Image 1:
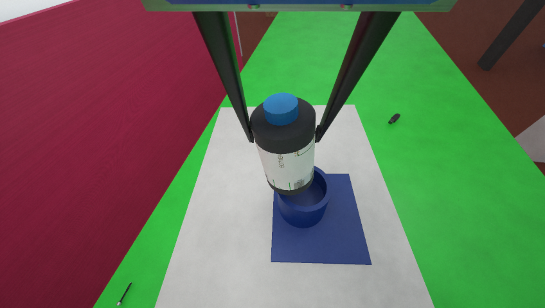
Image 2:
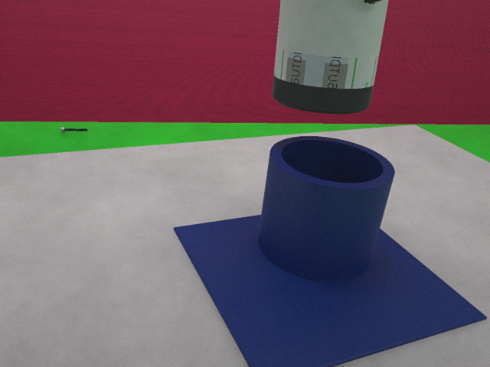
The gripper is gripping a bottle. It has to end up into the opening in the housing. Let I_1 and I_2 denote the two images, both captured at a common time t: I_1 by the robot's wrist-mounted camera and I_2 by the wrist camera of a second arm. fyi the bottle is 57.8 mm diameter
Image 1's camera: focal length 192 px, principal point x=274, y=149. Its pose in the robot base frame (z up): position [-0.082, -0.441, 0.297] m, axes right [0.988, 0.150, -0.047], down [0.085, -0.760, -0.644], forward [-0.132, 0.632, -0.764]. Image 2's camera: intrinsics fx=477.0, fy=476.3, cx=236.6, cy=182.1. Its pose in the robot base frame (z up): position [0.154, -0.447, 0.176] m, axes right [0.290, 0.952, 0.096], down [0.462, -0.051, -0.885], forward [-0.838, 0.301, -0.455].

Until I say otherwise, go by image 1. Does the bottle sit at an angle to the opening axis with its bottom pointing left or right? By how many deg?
right, 5 deg
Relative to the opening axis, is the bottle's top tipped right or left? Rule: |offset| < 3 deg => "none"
left
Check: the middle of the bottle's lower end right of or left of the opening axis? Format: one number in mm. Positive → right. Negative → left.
-19.2
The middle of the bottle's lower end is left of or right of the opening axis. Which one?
left
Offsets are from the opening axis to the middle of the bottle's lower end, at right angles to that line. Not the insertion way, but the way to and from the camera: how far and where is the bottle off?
3.9 mm too close to the camera
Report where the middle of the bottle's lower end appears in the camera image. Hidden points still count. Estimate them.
x=289, y=174
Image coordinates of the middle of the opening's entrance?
x=304, y=185
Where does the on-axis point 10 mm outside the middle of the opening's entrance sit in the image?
x=304, y=181
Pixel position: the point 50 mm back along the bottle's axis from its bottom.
x=286, y=148
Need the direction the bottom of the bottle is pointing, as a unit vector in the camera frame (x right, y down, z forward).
[0.13, 0.64, 0.75]
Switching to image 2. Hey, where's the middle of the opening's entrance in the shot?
x=331, y=159
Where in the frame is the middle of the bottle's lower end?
x=319, y=102
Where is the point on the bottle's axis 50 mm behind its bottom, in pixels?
x=331, y=14
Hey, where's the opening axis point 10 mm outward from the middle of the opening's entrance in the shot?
x=334, y=143
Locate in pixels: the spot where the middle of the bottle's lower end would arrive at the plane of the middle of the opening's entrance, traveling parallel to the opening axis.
x=311, y=146
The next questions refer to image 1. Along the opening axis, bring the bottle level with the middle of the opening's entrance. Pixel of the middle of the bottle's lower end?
x=289, y=186
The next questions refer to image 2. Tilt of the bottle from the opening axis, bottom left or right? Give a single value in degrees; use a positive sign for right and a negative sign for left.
3
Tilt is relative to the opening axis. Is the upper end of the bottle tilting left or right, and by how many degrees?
Left, 3 degrees
